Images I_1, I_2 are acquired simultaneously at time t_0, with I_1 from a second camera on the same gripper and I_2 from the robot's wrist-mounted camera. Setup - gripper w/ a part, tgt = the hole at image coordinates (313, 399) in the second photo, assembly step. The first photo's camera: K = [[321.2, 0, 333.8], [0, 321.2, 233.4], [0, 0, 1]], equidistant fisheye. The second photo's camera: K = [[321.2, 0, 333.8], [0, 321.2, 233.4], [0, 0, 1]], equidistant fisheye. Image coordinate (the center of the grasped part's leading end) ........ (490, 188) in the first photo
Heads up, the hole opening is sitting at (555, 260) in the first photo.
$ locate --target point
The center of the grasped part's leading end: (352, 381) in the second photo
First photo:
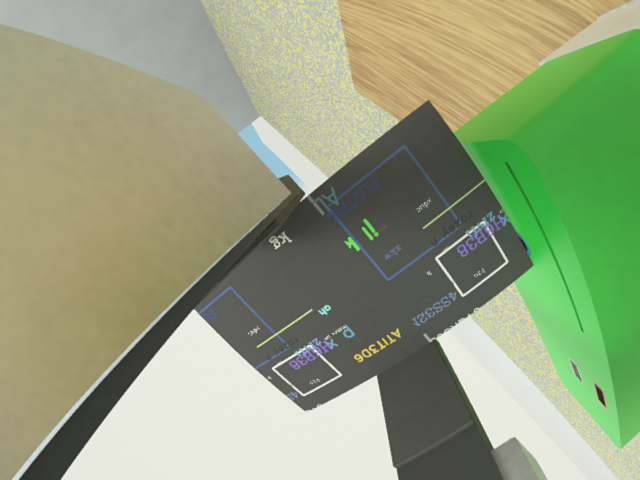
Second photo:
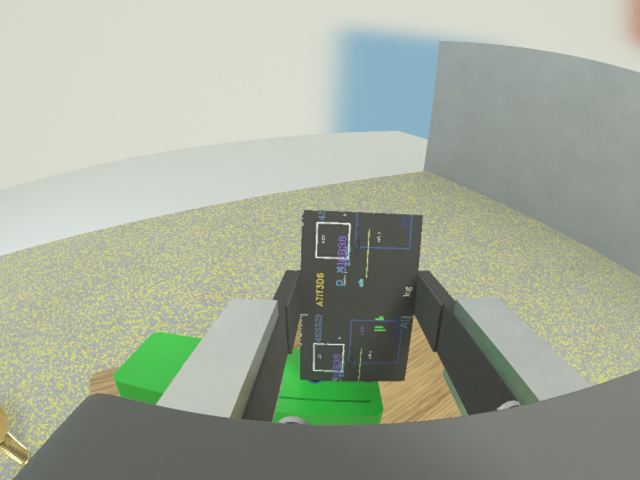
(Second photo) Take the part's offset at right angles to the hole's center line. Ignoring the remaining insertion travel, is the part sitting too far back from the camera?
Yes.
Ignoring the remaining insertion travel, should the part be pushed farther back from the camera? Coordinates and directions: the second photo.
No.
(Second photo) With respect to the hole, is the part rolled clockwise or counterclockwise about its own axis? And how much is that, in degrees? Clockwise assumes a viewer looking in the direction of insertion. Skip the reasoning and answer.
Clockwise, 1°
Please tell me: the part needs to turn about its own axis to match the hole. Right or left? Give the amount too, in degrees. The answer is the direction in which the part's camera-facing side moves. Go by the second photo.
Right, 1°
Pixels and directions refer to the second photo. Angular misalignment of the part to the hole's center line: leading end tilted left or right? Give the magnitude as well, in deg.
Right, 1°
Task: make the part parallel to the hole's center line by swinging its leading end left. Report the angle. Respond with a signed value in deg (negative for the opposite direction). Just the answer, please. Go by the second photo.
1
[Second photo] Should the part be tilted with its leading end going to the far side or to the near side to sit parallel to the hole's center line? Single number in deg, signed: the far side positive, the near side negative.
4
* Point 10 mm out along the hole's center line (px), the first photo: (526, 287)
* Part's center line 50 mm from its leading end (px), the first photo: (337, 303)
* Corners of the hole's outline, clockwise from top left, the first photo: (506, 165), (509, 165), (583, 331), (580, 328)
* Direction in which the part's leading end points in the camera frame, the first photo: [0.77, -0.60, -0.22]
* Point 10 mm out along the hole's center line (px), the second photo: (314, 384)
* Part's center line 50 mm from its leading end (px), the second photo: (359, 290)
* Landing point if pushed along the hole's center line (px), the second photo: (352, 382)
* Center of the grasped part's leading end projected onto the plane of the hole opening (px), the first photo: (492, 186)
